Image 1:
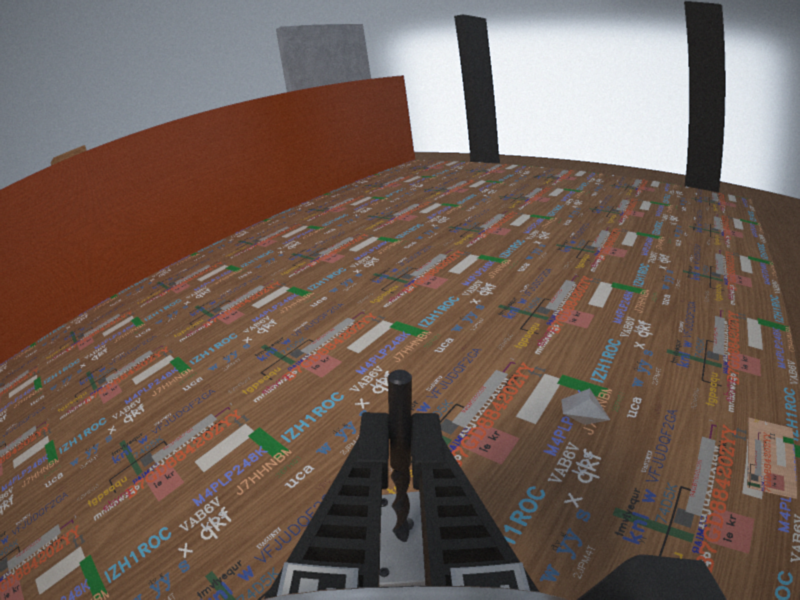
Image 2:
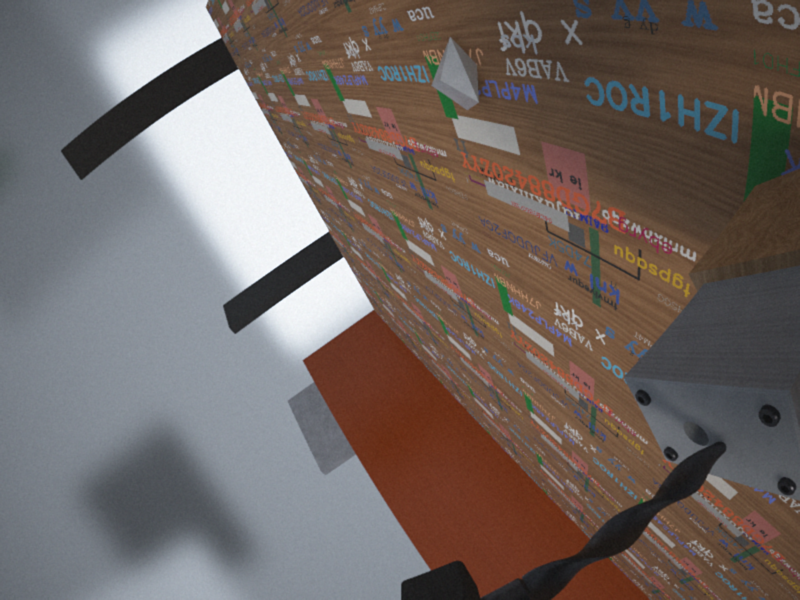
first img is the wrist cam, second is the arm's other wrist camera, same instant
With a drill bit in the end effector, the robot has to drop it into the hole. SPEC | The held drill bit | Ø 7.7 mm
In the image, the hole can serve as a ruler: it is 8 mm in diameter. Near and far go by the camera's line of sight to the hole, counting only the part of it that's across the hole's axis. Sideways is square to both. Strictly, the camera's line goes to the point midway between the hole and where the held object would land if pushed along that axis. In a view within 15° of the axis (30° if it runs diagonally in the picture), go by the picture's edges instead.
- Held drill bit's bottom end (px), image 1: (400, 536)
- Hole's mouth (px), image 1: (405, 524)
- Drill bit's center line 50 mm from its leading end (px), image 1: (400, 466)
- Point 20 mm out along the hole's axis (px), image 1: (399, 502)
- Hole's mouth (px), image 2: (695, 433)
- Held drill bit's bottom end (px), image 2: (718, 449)
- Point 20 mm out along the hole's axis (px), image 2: (642, 496)
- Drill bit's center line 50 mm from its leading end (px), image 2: (533, 589)
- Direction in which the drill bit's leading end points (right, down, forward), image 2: [0.88, -0.47, 0.09]
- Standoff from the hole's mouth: 1.1 mm
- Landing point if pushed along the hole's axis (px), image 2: (720, 445)
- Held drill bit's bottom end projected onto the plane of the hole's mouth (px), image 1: (401, 537)
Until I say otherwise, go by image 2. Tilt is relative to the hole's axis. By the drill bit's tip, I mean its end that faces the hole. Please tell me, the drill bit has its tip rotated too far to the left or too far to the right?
Too far to the right.
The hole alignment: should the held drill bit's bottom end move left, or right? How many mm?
Left, 6.8 mm
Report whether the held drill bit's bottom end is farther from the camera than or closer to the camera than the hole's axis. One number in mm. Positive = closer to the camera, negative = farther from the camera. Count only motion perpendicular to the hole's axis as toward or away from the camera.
3.3
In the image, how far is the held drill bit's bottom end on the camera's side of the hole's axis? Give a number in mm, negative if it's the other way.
3.3
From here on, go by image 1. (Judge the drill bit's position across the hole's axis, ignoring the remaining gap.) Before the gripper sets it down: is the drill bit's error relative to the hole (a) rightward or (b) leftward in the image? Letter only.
b
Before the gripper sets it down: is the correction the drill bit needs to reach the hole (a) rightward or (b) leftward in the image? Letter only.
a
